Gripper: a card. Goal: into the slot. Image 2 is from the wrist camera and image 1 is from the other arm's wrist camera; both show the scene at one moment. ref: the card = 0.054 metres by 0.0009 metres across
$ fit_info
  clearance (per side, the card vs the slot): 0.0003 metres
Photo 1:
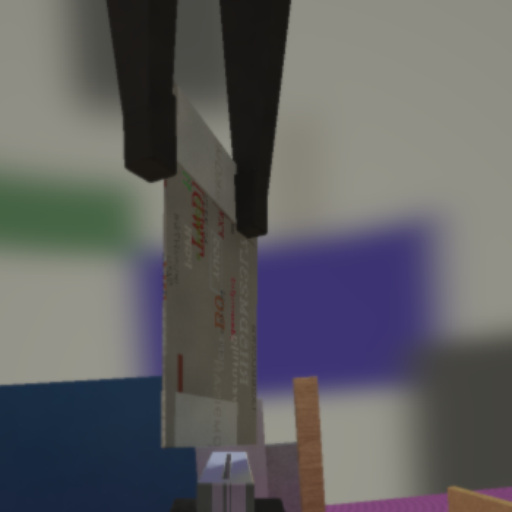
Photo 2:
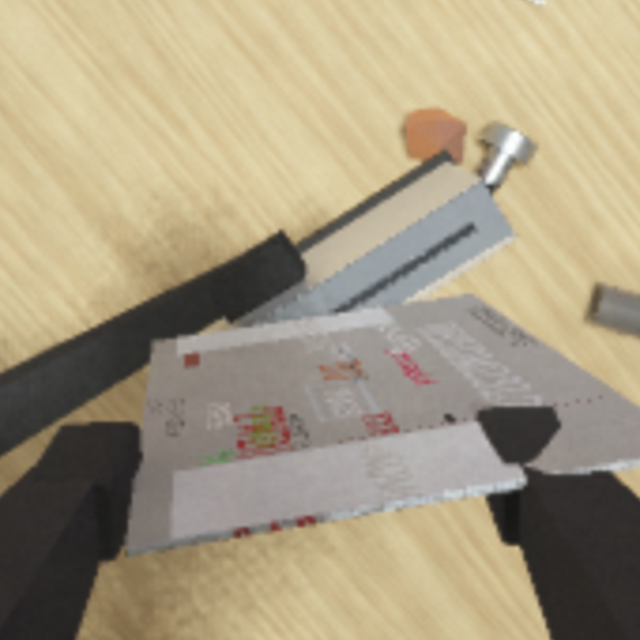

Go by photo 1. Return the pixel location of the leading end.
(218, 446)

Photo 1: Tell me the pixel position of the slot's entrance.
(227, 463)

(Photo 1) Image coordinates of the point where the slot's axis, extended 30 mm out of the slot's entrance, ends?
(227, 358)

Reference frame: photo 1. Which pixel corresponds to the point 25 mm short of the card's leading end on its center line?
(219, 356)

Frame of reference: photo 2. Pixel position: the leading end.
(315, 319)

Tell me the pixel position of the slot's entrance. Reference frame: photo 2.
(340, 311)

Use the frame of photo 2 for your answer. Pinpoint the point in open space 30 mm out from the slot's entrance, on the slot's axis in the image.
(356, 357)

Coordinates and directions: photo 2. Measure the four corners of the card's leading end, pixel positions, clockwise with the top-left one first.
(161, 340), (463, 294), (464, 299), (162, 345)

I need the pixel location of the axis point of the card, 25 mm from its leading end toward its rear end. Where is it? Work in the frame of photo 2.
(335, 352)

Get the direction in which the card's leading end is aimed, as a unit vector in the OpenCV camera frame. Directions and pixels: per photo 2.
[-0.13, -0.11, 0.98]

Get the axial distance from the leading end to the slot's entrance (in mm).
5

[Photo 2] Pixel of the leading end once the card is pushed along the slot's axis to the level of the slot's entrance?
(313, 312)

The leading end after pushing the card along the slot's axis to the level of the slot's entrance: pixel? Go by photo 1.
(218, 465)

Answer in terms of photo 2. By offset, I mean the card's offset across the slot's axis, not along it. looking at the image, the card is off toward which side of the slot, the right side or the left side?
the left side

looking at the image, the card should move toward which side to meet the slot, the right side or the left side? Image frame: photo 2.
the right side

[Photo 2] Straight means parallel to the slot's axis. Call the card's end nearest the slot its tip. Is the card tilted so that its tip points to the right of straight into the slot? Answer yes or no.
no

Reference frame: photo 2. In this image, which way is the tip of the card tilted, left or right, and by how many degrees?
Left, 3 degrees

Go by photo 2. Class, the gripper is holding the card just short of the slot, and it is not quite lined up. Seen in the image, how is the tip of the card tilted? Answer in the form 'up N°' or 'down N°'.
down 2°

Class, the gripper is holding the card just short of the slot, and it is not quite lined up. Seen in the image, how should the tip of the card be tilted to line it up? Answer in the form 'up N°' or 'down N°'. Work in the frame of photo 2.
up 2°

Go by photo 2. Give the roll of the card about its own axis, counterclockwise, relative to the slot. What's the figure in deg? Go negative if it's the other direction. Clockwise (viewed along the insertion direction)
-25

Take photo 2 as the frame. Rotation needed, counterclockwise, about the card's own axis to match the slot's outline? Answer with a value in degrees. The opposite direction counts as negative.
25

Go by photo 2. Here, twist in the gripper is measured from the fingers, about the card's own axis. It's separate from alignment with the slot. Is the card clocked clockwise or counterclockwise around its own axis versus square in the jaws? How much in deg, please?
5° counterclockwise
